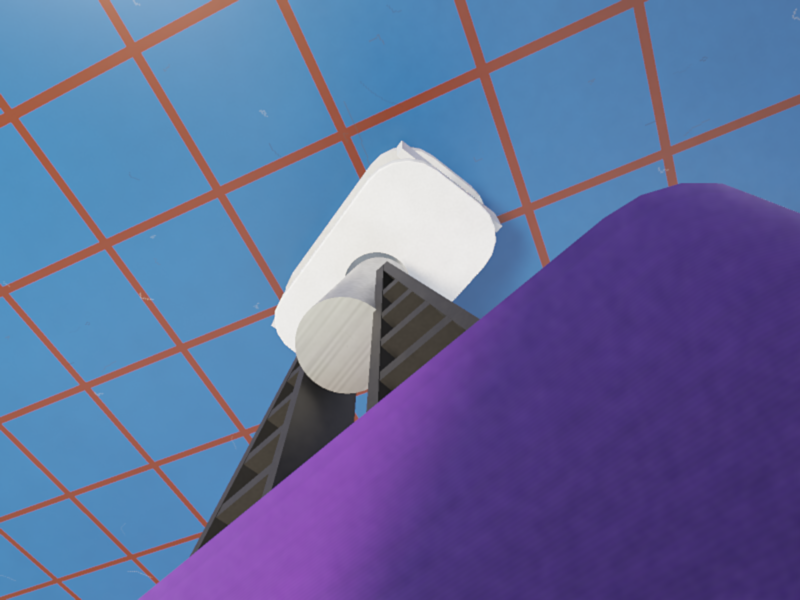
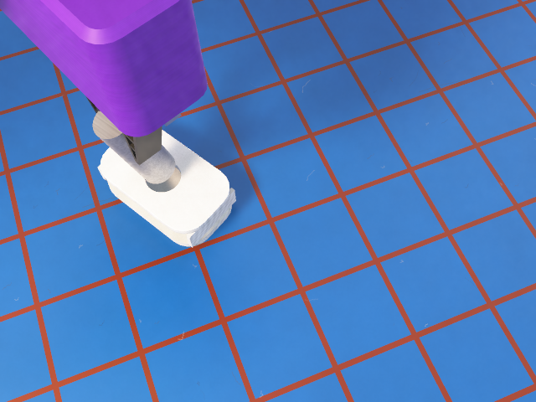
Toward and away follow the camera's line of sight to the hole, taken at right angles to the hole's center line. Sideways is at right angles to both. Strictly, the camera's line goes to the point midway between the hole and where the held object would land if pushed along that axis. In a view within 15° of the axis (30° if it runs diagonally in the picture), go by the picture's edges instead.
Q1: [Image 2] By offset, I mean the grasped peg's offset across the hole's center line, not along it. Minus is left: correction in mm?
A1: 1 mm
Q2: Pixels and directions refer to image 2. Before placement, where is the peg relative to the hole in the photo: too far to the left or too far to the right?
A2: It's too far to the left.
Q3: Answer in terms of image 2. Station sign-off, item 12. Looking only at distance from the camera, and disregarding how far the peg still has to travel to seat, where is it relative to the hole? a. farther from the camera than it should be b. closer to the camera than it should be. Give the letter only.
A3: a
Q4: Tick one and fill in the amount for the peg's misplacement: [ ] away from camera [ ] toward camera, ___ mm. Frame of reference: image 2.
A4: Away from camera, 2 mm
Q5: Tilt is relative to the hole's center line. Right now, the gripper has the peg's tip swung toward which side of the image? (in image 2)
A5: Right
